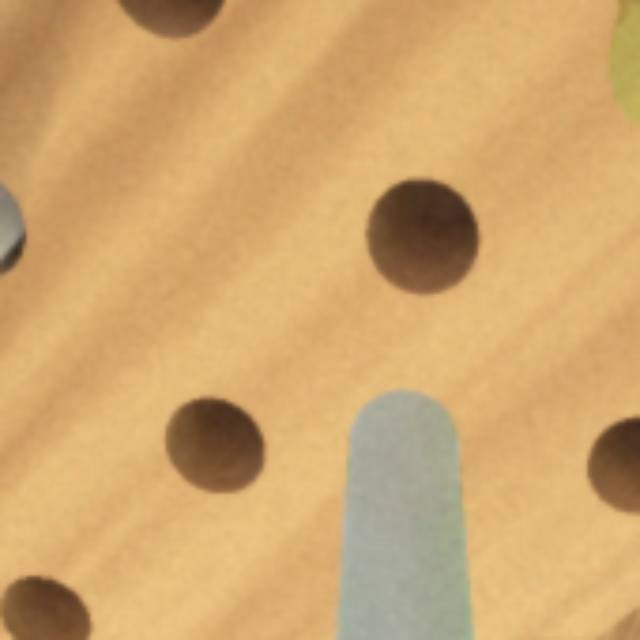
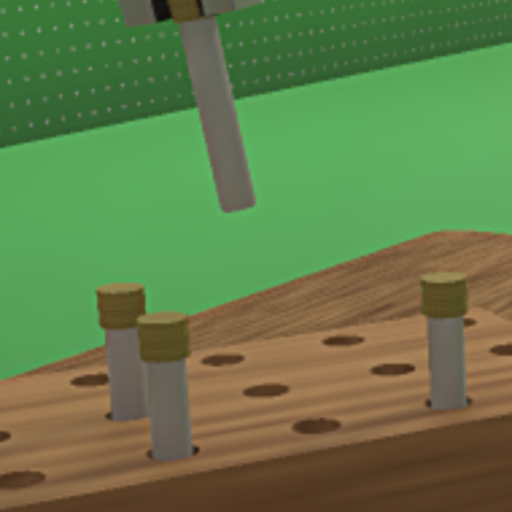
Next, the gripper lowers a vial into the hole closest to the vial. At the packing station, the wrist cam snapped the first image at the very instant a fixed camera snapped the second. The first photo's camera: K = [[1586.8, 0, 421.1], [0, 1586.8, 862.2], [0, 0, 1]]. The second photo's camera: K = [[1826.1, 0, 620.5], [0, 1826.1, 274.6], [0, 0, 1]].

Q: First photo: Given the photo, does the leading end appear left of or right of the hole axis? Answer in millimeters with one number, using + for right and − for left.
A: 3.9

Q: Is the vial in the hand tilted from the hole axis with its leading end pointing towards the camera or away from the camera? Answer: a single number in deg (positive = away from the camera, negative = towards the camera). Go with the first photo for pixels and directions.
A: 6

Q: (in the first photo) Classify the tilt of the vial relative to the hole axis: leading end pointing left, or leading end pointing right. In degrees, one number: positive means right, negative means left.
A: -7

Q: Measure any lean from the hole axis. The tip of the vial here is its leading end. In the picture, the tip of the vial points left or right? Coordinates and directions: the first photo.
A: left
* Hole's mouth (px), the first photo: [422, 238]
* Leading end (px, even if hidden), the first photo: [403, 438]
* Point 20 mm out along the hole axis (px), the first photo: [392, 316]
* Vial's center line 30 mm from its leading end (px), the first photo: [405, 633]
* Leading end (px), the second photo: [239, 208]
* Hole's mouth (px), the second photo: [266, 390]
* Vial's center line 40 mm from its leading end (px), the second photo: [199, 33]
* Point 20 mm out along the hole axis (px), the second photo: [261, 306]
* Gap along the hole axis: 42.8 mm
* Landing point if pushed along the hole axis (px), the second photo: [251, 389]
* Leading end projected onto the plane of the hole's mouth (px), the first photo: [464, 243]

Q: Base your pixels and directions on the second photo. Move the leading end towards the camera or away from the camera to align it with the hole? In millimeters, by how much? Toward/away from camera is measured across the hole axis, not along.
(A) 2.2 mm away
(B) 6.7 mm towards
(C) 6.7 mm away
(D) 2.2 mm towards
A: D

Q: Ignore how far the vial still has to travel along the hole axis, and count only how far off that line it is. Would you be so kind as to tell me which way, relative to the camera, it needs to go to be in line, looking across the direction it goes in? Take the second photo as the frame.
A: Toward the camera
